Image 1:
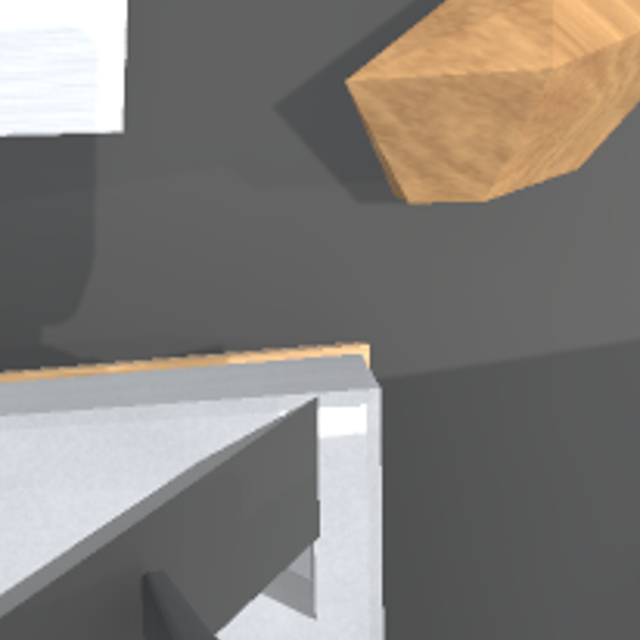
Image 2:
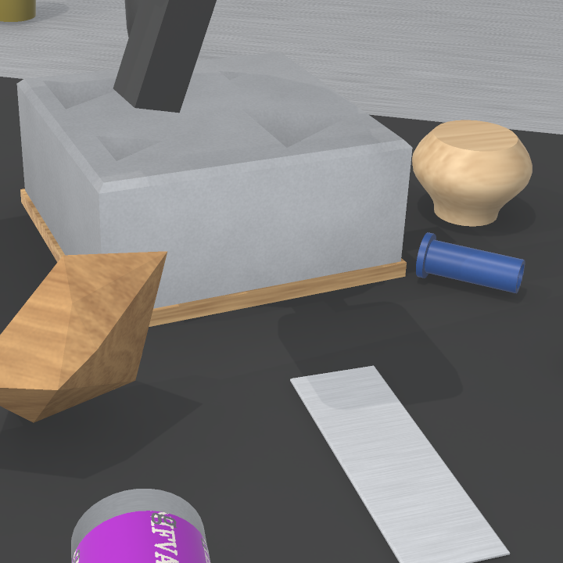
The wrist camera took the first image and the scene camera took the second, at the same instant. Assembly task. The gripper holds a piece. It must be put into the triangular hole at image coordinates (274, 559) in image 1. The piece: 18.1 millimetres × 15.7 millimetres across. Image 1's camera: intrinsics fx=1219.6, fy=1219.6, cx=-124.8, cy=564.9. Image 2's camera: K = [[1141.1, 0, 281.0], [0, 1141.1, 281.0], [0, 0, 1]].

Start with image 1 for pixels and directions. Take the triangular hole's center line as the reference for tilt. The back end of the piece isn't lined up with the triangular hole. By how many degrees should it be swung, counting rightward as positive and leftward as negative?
+20°

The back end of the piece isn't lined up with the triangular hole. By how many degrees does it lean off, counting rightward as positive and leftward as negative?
-20°

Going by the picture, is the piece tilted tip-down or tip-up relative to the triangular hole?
tip-up

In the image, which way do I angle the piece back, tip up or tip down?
Tip down

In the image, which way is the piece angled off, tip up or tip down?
Tip up

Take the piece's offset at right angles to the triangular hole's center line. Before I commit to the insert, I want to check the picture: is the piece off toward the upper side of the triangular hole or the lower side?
It's off toward the upper side in the picture.

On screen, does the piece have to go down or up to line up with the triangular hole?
Down
